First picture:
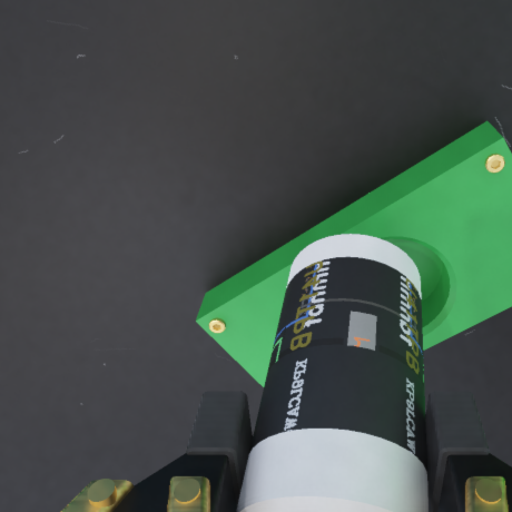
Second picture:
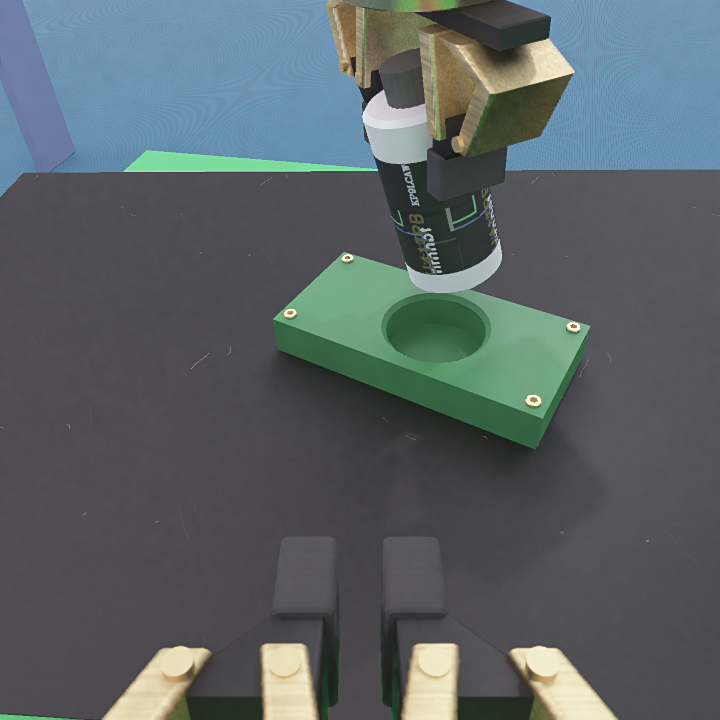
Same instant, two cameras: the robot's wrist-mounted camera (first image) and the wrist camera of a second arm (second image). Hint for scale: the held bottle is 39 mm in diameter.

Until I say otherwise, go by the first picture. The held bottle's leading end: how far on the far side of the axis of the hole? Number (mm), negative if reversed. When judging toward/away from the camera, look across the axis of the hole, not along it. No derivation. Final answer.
-18.5
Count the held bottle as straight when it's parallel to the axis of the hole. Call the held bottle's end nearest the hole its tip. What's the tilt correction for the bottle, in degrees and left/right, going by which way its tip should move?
8° left
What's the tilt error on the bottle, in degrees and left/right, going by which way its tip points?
8° right
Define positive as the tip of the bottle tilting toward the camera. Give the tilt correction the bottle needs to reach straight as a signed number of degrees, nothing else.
-12
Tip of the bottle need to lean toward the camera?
No
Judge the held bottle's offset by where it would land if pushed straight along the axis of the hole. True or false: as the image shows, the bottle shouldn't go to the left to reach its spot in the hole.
True
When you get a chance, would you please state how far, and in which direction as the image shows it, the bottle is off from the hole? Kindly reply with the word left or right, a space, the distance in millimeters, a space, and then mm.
left 10.8 mm
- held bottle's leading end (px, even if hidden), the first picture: (355, 278)
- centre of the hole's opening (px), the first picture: (391, 294)
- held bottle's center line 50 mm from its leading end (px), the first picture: (340, 433)
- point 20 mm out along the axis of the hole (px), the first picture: (398, 331)
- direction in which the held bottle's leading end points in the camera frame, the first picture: [0.09, -0.68, 0.73]
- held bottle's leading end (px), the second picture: (455, 266)
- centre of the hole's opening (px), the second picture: (435, 325)
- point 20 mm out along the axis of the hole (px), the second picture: (437, 286)
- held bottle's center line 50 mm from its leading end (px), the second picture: (429, 158)
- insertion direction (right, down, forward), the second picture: [0.04, 0.73, 0.68]
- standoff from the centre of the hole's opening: 15.6 mm
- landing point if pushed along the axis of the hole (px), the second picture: (453, 296)
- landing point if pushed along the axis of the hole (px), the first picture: (352, 252)
